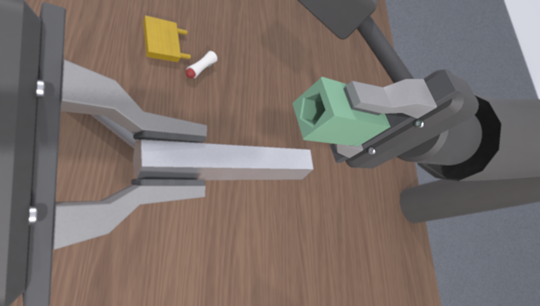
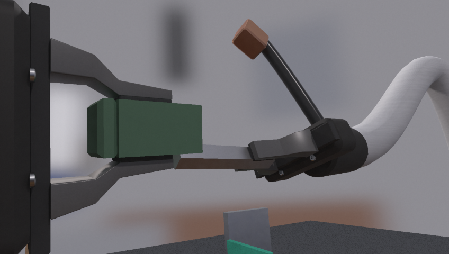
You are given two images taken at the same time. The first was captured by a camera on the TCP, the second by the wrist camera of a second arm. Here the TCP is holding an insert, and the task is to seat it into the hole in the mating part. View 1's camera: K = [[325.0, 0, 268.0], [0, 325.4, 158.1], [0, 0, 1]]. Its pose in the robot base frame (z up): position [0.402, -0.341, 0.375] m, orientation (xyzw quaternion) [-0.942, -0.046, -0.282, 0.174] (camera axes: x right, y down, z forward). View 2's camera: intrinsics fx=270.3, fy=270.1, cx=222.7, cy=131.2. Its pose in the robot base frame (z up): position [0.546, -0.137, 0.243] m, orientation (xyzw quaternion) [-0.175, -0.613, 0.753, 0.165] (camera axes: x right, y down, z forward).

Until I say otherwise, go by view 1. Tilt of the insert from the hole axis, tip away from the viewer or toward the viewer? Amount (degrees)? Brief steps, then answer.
If it were straight, the insert would be seen about 46° from end-on
It's seen about 50° from end-on
Its back end leans 50 - 46 = 4° away from the viewer, so its tip points toward the viewer
=> toward, 4°
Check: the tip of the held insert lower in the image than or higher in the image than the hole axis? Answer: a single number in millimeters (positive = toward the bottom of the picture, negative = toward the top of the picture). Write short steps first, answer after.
Tip at [303, 163], hole at [311, 109]
Gap along the axis ≈ 2.4 mm
Pushed straight in, it lands at [306, 163]
Its miss has a component of 54.5 px toward the bottom of the picture
Scale that way ≈ 2.05 px/mm
Offset = 54.5 / 2.05 = 26.6 mm
=> +26.6
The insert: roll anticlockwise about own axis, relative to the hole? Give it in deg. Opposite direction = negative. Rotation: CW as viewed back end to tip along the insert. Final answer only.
-10
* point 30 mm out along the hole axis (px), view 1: [262, 99]
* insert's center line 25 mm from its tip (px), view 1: [259, 161]
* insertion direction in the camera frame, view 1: [0.79, 0.05, 0.61]
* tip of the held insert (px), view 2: [174, 155]
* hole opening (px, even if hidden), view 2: [190, 130]
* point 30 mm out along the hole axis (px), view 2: [235, 130]
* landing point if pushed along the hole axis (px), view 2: [170, 155]
